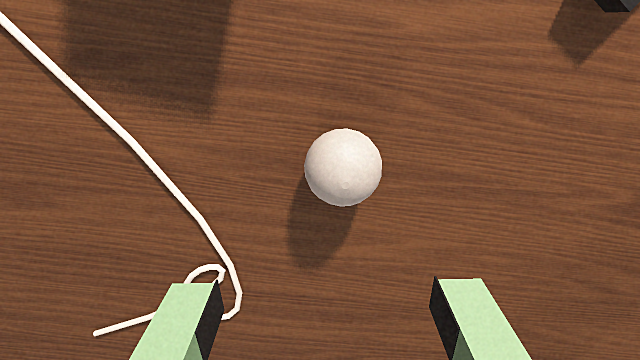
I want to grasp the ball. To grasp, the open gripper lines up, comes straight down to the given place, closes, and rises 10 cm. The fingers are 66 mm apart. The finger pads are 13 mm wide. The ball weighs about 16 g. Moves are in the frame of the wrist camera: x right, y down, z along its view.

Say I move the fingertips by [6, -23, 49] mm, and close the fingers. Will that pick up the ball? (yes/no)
no

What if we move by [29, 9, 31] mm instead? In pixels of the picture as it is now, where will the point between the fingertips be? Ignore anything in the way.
[395, 288]

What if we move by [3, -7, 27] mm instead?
[333, 251]
